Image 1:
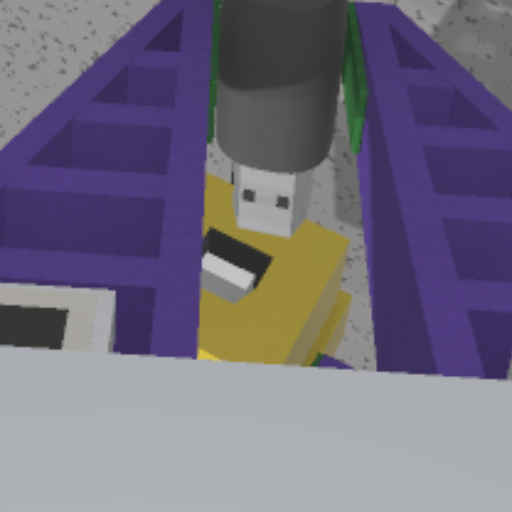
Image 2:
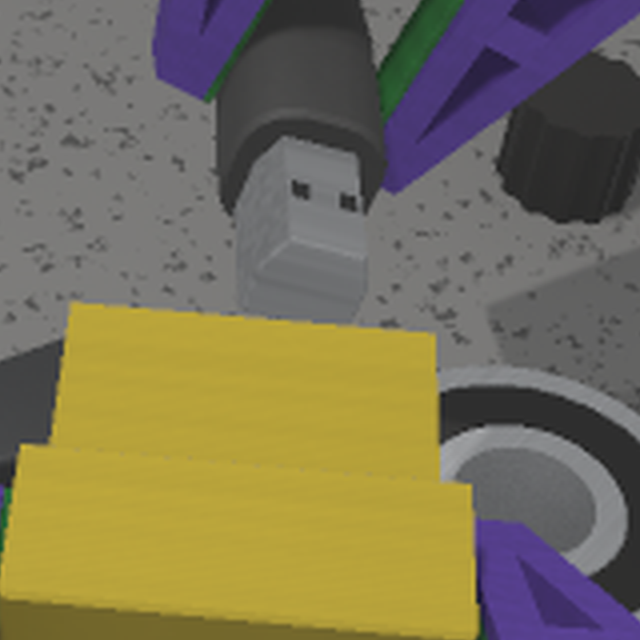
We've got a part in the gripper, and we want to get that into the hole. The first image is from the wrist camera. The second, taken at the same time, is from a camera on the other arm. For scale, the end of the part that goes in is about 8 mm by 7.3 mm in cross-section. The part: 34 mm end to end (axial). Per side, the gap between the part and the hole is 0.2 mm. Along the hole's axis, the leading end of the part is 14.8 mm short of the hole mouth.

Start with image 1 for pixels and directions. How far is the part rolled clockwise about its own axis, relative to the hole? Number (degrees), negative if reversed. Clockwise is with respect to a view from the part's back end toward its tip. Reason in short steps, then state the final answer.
Across its tip, its midline runs from (234, 200) to (306, 215)
Matched to the hole, that would run from (237, 193) to (304, 222)
So it's rolled about 15° counterclockwise
So: -15
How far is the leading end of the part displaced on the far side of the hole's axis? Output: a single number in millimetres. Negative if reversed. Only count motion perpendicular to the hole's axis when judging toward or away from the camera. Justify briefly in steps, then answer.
Image 1: tip at (270, 207), hole at (226, 266)
Image 2: tip at (310, 287), hole at (238, 437)
Let g be the gap along the axis, d the offset away from image 1's camera, and s the offset to the right in image 1
s ≈ 4.0 mm
In image 1 it looks 6.6 mm out along the axis: 0.54 g + 0.84 d - 0.02 s = 6.6
In image 2 it looks 10.7 mm out along the axis: 0.73 g - 0.63 d - 0.27 s = 10.7
Solving: g = 14.8 mm, d = -1.6 mm
So: -1.6
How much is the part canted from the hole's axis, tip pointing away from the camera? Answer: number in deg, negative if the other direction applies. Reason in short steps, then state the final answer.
Tip at (270, 207)
20 mm back along its center line: (279, 74)
If it were straight, that would be at (286, 86)
The difference has a component of 11.4 px away from the camera
At about 7.8 px/mm, that's 11.4 / 7.8 = 1.5 mm
Its back end leans asin(1.5 / 20) = 4° that way, so its tip points toward the camera
So: -4
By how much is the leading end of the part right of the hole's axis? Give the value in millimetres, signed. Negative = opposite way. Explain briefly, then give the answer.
Tip at (270, 207), hole at (226, 266)
Gap along the axis ≈ 14.8 mm
Pushed straight in, it lands at (260, 282)
Its miss has a component of 34.8 px right
Scale that way ≈ 8.62 px/mm
Offset = 34.8 / 8.62 = 4.0 mm
So: +4.0
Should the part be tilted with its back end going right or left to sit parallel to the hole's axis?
right
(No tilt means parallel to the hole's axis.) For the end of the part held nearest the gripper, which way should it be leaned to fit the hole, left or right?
right
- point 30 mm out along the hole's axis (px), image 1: (243, 101)
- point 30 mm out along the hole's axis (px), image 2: (256, 142)
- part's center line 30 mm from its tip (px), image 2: (292, 44)
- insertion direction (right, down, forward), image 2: [-0.09, 0.73, -0.68]
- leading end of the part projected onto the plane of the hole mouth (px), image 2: (305, 444)
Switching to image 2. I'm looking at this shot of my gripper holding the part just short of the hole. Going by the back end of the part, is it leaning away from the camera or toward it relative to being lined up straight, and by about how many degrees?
Away from the camera, 3°
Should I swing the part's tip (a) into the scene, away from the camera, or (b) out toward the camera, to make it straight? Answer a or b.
a
